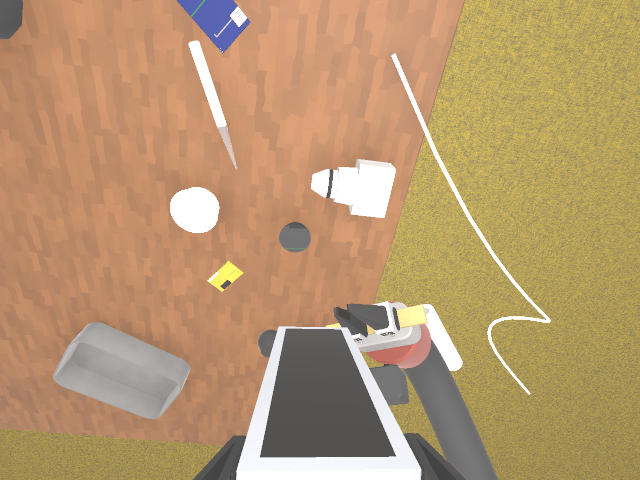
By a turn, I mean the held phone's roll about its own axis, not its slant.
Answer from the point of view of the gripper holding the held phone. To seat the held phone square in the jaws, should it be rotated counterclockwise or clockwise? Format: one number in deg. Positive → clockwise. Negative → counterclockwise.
-2.4
